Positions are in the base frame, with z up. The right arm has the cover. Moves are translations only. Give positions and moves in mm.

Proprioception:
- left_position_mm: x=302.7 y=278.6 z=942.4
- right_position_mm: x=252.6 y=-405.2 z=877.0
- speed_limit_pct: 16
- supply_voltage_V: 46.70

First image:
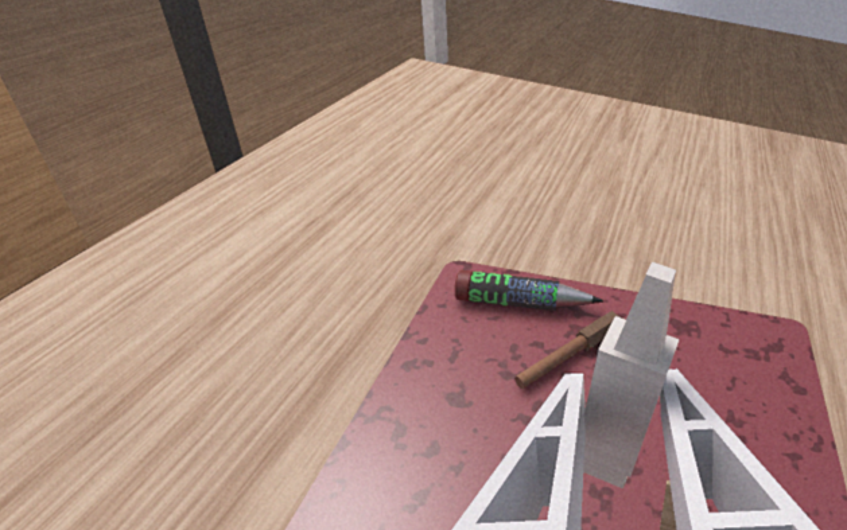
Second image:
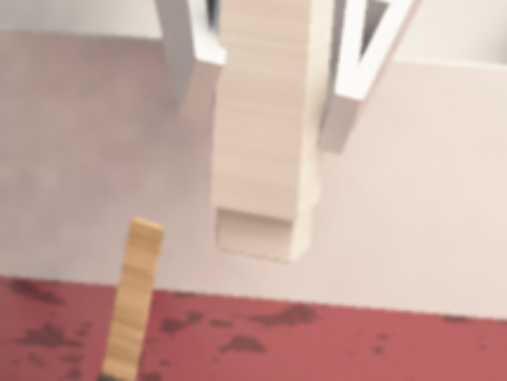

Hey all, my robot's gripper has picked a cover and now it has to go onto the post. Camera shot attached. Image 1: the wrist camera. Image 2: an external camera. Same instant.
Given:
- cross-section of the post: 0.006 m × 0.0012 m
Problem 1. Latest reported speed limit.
16%
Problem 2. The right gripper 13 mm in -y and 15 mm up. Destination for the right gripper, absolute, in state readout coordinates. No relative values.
x=252.6 y=-418.2 z=892.0
